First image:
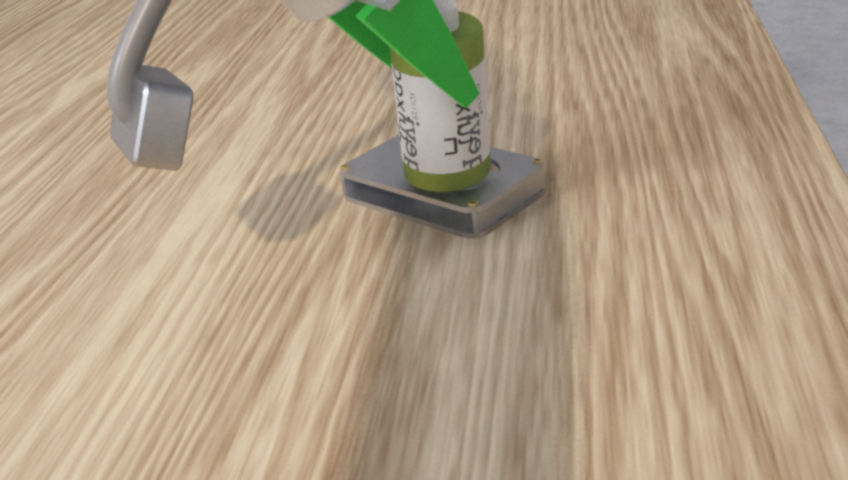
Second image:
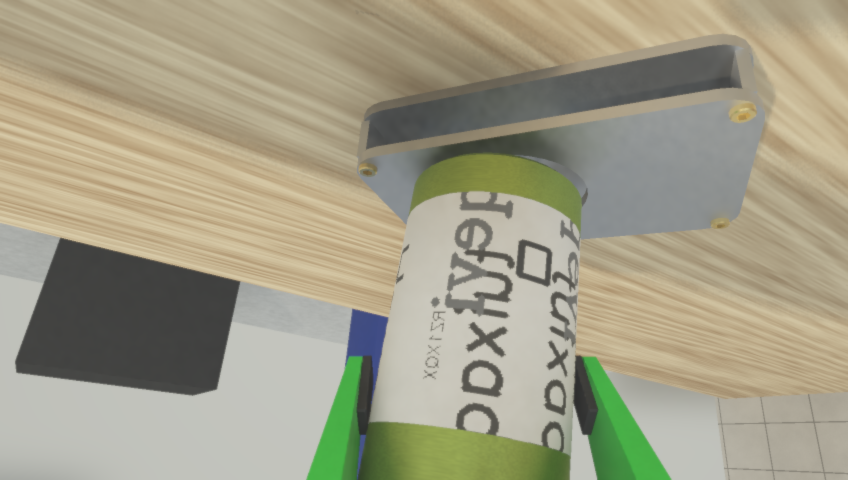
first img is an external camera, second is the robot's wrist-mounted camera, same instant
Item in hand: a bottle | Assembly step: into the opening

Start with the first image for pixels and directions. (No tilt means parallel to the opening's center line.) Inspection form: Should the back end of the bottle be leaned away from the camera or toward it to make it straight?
The back end should be leaned 5° away from the camera.

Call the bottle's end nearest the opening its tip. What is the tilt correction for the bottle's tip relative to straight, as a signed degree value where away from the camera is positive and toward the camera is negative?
-5°

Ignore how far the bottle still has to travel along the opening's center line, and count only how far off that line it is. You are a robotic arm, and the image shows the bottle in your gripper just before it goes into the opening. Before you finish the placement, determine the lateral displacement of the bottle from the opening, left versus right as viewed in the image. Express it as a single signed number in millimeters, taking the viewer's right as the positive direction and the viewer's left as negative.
-5.6 mm

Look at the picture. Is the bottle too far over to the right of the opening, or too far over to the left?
left

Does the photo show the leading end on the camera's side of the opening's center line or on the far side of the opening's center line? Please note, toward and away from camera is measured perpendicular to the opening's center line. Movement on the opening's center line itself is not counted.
camera's side

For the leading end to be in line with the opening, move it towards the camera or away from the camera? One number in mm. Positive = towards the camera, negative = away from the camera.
-6.9
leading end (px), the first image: (447, 171)
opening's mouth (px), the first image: (456, 171)
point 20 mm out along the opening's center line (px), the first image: (453, 141)
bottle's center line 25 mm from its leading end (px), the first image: (444, 134)
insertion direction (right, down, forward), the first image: [0.10, 0.87, 0.48]
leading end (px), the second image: (496, 196)
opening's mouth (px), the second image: (504, 198)
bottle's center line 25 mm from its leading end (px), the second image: (487, 268)
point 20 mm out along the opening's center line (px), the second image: (503, 253)
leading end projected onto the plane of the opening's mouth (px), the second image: (496, 185)
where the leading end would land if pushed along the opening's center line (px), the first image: (447, 177)

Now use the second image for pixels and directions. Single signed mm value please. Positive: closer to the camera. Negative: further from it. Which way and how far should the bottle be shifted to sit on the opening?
-8.5

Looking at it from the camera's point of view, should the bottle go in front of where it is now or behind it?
behind

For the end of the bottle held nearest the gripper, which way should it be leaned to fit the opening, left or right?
right
